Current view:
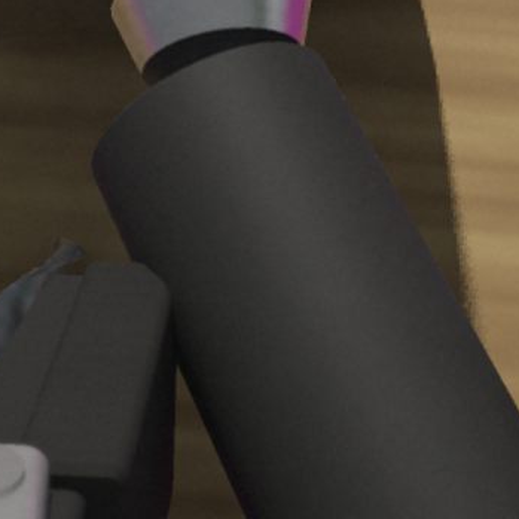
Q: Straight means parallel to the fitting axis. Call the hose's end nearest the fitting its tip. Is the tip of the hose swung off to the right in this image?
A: No.
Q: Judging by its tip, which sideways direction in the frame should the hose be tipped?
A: Right
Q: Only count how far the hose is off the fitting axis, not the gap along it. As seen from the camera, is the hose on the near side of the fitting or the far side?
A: far
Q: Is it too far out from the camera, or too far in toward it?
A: Too far out from the camera, 3.4 mm.
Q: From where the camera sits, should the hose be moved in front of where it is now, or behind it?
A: in front
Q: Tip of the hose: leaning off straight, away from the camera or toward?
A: Away
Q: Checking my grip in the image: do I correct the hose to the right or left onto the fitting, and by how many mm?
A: Right, 1.6 mm
